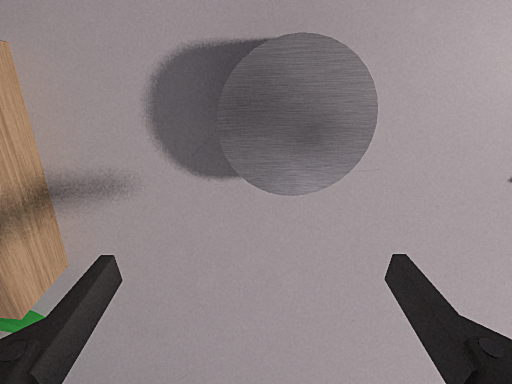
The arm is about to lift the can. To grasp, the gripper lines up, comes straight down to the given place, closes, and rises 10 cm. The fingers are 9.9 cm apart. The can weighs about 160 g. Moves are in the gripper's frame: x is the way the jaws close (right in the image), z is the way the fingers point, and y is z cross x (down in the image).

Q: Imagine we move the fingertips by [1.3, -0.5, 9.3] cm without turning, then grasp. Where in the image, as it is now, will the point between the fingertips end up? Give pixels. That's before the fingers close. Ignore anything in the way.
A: [273, 162]

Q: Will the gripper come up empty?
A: Yes.

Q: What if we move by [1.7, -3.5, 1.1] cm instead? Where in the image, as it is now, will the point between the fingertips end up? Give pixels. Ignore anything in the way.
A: [303, 169]

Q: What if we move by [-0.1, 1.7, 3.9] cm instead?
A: [251, 238]

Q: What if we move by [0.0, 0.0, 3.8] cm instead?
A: [253, 211]

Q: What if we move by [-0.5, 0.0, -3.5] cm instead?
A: [233, 370]
